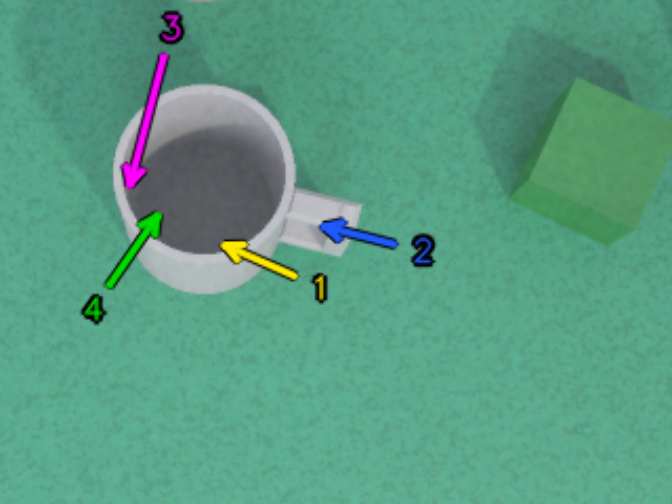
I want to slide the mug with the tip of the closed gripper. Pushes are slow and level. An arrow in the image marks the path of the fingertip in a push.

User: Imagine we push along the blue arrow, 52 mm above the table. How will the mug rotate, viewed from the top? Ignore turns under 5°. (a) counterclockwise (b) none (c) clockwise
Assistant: b

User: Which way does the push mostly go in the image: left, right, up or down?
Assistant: left

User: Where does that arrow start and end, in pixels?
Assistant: From [393, 244] to [324, 226]
